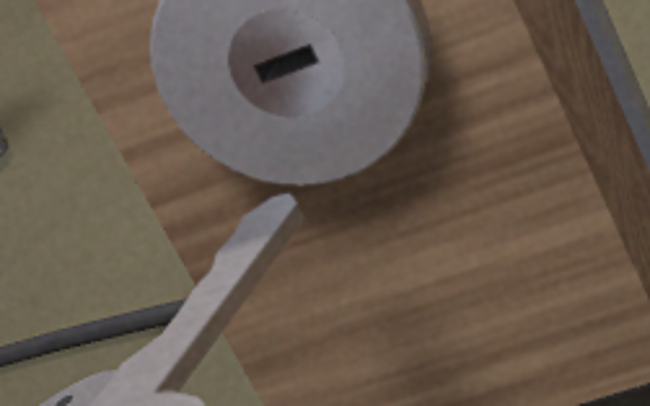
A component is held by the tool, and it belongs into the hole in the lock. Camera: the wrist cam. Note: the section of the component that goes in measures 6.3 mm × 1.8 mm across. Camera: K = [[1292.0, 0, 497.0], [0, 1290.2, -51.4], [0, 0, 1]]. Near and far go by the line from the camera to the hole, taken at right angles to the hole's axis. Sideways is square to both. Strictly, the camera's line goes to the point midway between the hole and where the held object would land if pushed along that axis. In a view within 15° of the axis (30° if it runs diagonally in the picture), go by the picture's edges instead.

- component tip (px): x=284, y=203
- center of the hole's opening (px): x=286, y=63
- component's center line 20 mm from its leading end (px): x=197, y=315
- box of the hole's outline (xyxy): [252, 43, 320, 84]
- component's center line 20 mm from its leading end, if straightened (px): x=231, y=322
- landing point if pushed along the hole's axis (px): x=303, y=159

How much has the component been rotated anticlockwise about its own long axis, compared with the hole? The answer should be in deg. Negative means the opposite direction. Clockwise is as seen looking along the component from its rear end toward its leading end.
-1

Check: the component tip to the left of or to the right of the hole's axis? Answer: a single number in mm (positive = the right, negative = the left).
+6

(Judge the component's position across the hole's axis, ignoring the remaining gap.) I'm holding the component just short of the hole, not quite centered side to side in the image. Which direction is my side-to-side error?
Rightward.

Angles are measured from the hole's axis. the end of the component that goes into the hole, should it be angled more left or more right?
left

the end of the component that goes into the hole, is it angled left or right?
right

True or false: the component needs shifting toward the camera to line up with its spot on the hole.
True

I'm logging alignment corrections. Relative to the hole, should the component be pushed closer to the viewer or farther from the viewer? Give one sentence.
It should be pushed closer to the viewer.
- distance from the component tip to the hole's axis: 11 mm
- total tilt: 9°
